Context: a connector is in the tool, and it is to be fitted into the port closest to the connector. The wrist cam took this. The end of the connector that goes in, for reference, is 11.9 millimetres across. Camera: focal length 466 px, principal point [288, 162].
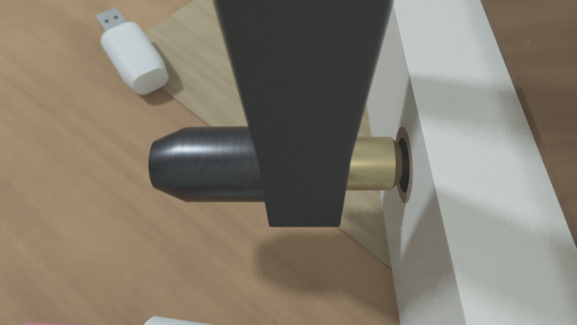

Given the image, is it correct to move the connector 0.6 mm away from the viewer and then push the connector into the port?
Not yet. Swing the connector's rear end 2 degrees toward the bottom of the picture, pivoting on its tip. Then make that move, and slide it straight in.
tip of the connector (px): [398, 163]
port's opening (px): [403, 164]
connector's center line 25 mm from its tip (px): [285, 163]
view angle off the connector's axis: 79 degrees
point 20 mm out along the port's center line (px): [313, 168]
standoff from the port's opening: 1.2 mm
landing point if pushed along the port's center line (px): [403, 163]
